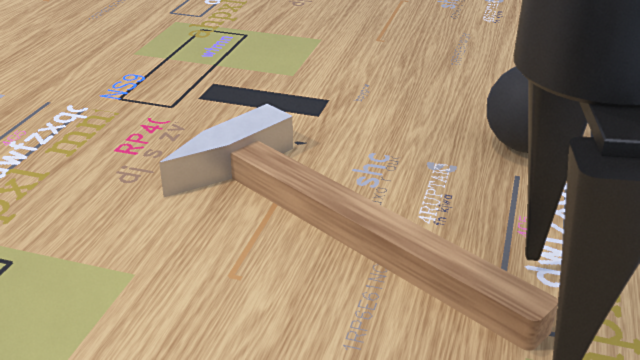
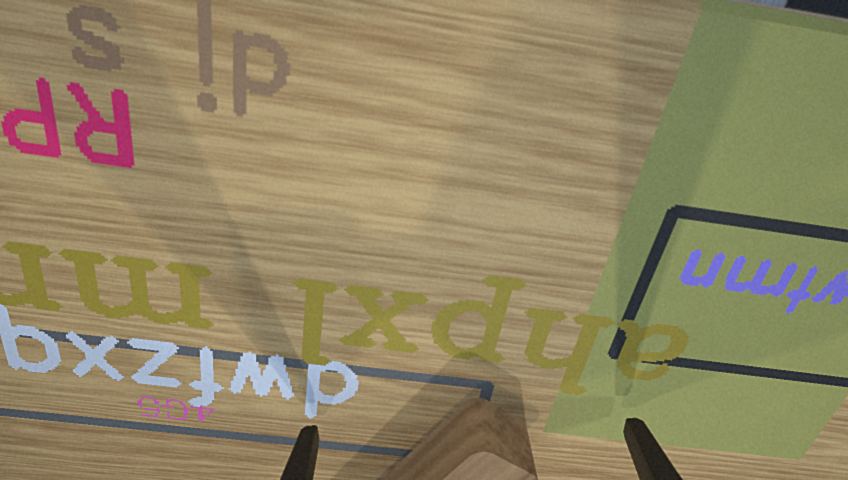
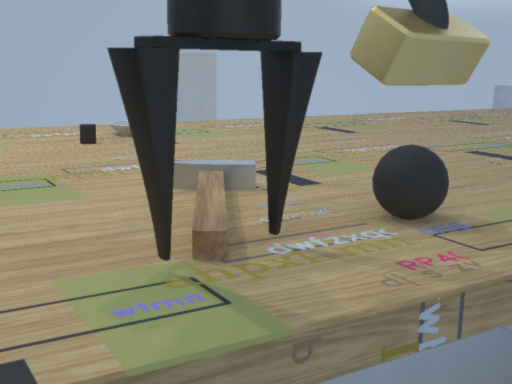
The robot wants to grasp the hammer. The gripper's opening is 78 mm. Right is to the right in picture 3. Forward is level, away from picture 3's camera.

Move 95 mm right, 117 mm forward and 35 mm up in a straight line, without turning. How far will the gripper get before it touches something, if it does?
About 25 mm
